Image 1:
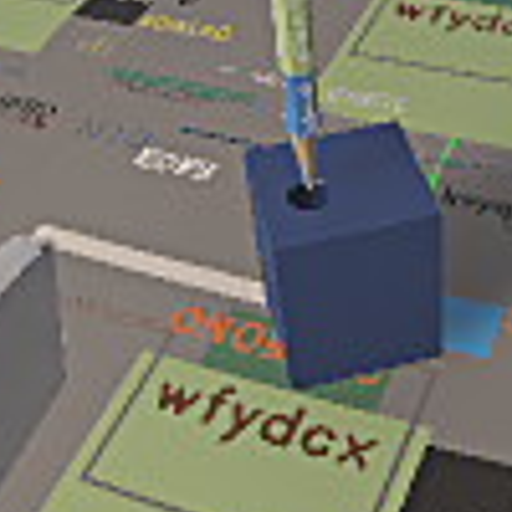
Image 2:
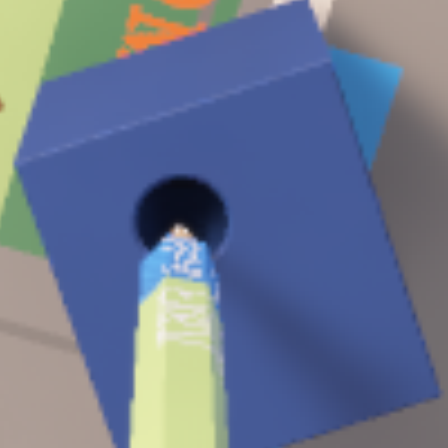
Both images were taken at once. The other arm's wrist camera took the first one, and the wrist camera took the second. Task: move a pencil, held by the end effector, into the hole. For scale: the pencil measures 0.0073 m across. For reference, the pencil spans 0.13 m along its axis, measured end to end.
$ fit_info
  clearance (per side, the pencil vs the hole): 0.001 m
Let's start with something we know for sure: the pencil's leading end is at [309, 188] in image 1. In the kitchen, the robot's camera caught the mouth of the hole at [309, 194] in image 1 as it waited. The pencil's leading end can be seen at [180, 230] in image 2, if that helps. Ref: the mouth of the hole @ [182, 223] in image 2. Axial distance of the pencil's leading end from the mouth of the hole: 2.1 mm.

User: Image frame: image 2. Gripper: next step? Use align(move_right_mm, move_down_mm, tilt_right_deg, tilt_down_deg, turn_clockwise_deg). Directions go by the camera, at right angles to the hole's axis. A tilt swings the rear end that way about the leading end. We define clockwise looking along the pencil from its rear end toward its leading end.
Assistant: align(0.2, -0.2, 0, 0, 0)
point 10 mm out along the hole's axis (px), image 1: [306, 160]
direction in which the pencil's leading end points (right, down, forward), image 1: [0.02, 0.82, 0.58]
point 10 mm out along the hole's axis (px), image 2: [182, 246]
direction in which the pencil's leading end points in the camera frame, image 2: [0.00, -0.17, 0.99]
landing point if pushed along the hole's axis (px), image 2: [180, 225]
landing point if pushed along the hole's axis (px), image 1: [310, 195]
